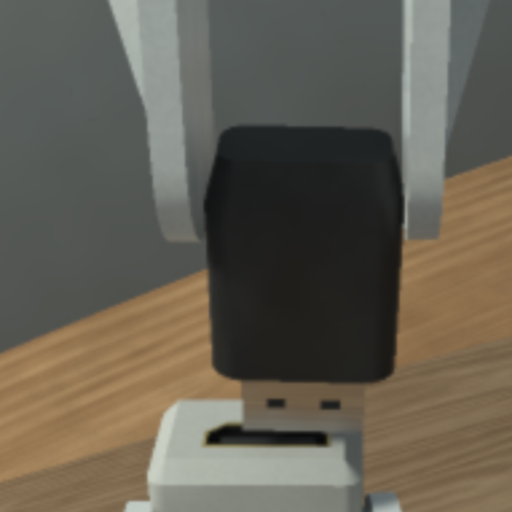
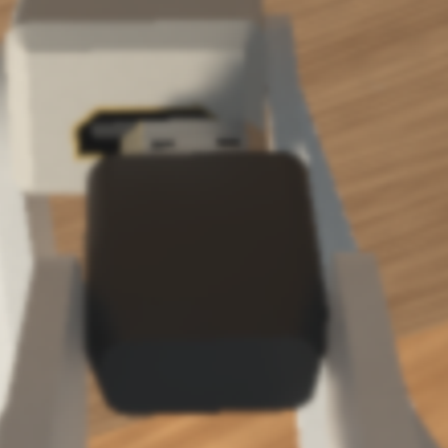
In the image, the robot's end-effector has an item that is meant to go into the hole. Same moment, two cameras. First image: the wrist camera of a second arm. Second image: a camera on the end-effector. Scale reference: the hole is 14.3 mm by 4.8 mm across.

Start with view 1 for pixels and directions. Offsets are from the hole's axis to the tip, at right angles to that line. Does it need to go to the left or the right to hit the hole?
left
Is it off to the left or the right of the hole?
right
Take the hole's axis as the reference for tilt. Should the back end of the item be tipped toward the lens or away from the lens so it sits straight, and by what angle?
Away from the lens, 9°
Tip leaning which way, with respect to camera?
Away from the camera.
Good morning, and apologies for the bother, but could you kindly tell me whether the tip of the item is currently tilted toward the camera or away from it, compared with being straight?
Away
